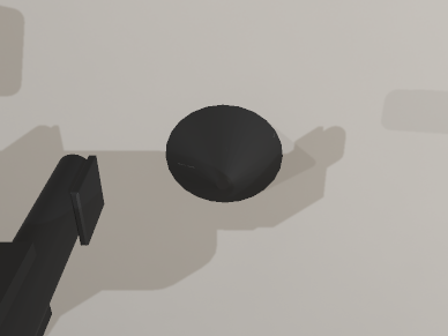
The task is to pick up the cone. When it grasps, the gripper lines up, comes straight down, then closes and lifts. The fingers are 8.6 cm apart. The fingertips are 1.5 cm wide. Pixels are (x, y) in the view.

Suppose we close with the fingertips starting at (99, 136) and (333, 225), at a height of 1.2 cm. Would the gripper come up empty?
Yes.
